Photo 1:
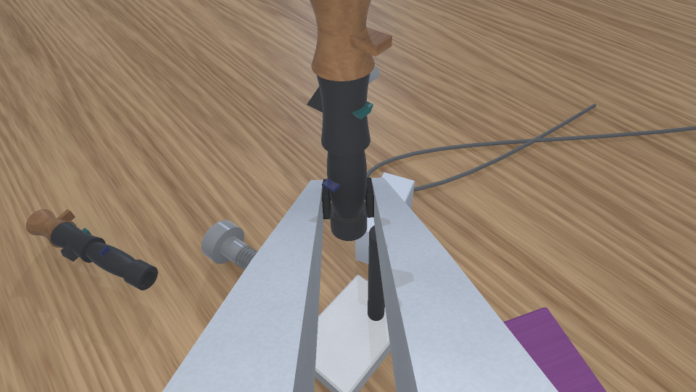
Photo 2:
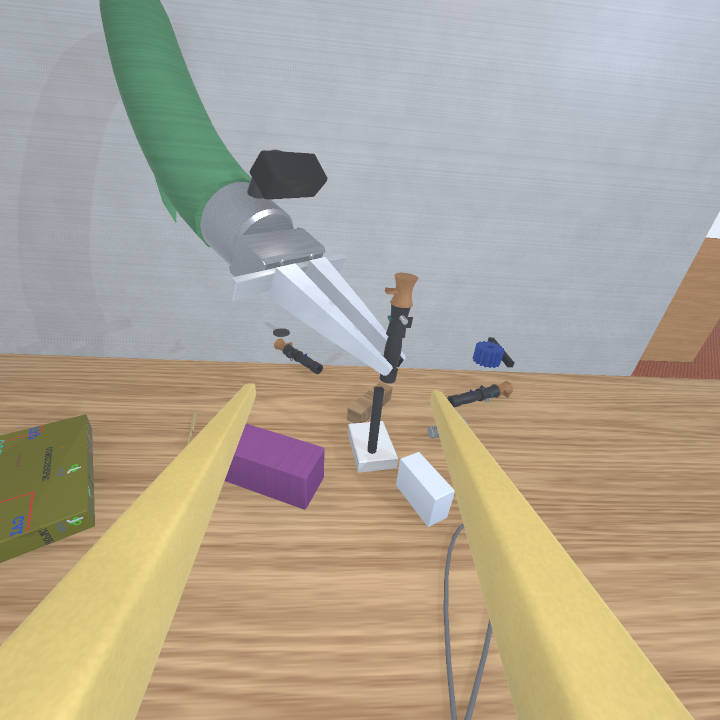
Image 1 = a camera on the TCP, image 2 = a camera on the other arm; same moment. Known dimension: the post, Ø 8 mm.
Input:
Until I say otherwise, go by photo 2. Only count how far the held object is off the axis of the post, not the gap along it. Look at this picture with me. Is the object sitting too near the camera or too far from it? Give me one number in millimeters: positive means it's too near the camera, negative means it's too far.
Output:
-9.9 mm
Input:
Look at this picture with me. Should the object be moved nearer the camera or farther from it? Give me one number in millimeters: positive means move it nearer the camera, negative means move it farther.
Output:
+9.9 mm
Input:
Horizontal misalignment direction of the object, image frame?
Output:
right
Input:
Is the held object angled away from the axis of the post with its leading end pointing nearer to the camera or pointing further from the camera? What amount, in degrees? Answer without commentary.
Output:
further, 1°
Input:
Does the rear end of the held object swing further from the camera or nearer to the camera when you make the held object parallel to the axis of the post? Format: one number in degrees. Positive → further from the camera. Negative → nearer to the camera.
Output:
1
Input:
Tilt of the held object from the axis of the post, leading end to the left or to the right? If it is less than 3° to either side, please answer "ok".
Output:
ok
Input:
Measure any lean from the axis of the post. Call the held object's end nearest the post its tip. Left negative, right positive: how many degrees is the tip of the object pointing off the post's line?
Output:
-2°
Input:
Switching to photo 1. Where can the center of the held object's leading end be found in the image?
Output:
(348, 227)
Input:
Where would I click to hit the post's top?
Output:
(380, 233)
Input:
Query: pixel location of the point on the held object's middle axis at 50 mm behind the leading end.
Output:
(344, 110)
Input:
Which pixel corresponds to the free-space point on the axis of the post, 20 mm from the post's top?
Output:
(381, 197)
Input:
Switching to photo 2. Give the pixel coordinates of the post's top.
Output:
(379, 389)
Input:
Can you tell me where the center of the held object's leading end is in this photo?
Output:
(387, 379)
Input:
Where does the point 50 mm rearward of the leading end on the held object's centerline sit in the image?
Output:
(398, 321)
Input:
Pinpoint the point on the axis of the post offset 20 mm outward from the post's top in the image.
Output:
(381, 367)
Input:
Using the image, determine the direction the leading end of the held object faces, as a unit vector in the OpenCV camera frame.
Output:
[-0.11, 0.85, 0.51]
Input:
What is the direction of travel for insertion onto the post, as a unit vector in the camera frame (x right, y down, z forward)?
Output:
[-0.07, 0.87, 0.49]
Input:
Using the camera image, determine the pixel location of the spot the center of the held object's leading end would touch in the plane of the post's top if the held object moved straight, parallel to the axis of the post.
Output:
(387, 383)
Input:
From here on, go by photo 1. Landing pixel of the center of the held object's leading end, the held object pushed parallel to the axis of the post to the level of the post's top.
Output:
(349, 233)
